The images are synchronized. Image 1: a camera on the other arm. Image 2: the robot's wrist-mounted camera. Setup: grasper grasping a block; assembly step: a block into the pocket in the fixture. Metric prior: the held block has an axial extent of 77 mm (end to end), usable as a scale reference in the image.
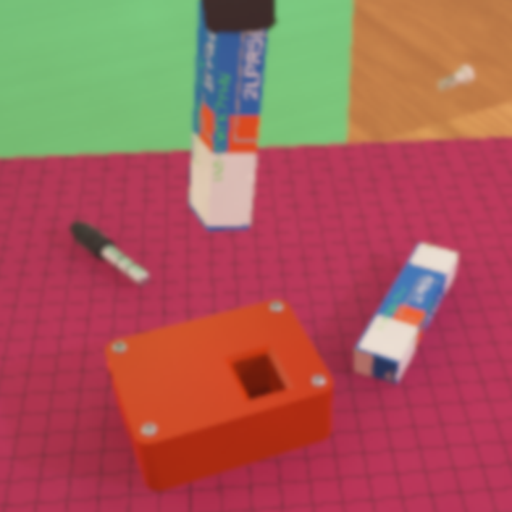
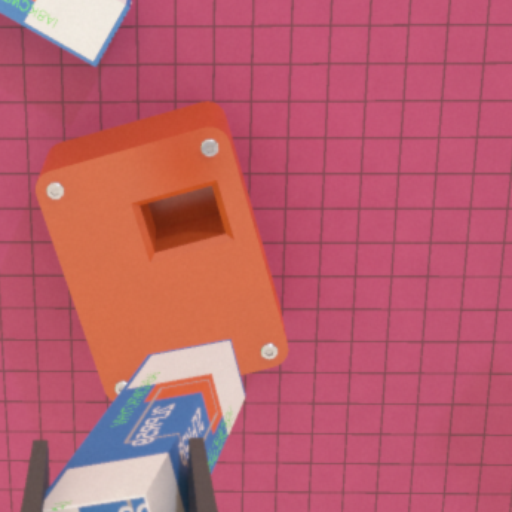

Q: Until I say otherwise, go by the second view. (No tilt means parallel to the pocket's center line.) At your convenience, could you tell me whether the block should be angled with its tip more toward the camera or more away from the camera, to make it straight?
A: Toward

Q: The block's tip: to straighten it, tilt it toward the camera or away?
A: Toward, by 9°.

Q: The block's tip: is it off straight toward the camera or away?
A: Away, by 9°.

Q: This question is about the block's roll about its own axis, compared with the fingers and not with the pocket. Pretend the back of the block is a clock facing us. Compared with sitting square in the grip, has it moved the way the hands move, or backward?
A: It has moved backward, 15°.

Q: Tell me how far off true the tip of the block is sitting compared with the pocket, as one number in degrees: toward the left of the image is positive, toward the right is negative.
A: -12°

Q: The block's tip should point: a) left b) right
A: a

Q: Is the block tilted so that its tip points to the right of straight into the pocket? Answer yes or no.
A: yes

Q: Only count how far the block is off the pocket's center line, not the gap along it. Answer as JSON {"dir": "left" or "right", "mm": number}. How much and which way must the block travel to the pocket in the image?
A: {"dir": "left", "mm": 2.6}

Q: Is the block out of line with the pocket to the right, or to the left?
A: right

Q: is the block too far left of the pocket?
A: no

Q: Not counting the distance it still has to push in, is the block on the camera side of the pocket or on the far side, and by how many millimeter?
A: On the far side, 9.2 mm.

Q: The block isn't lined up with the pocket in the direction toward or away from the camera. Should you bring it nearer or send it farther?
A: Nearer
